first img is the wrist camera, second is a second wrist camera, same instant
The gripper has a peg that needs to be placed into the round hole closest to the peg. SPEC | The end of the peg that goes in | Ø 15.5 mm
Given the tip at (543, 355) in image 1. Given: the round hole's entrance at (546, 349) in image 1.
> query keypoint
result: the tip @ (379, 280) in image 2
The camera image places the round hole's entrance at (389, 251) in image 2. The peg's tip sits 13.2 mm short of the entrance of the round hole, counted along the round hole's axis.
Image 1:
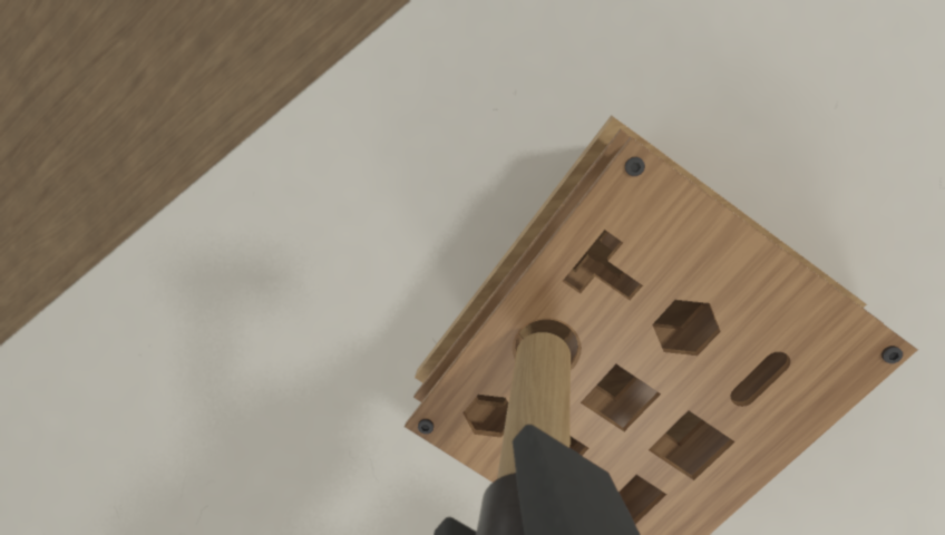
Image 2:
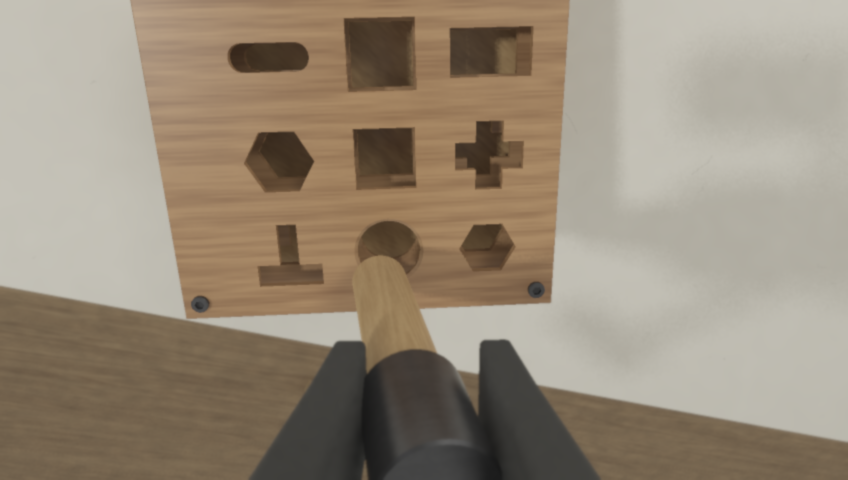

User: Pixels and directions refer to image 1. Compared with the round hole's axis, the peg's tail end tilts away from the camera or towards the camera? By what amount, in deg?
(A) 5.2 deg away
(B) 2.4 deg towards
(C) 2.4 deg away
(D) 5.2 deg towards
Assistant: A
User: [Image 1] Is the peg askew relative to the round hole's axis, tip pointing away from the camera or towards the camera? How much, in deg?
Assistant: 5.2 deg towards
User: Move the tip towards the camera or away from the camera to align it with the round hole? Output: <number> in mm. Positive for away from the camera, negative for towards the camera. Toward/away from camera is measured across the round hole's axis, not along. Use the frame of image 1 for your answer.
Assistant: 5
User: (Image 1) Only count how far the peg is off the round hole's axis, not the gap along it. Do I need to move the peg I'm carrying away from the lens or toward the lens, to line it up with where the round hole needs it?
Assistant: I need to move it away from the lens.
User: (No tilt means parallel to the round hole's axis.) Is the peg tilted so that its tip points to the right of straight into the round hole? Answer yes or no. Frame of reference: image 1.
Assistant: yes
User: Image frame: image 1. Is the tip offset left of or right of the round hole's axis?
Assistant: left
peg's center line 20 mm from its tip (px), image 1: (539, 398)
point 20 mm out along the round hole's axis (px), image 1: (549, 382)
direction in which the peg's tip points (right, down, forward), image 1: [0.16, -0.42, 0.89]
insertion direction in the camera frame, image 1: [0.09, -0.34, 0.94]
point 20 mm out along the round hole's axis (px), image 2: (389, 276)
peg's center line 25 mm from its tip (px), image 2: (390, 320)
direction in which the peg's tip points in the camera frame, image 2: [-0.17, -0.31, 0.93]
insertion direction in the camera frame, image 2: [-0.05, -0.32, 0.95]
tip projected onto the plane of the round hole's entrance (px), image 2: (379, 264)
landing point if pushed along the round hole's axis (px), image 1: (542, 335)
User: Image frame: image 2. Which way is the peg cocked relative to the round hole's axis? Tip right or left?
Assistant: left
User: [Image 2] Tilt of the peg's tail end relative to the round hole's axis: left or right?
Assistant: right
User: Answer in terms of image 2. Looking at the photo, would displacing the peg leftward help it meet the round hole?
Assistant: No
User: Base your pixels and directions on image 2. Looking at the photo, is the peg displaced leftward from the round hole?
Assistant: Yes
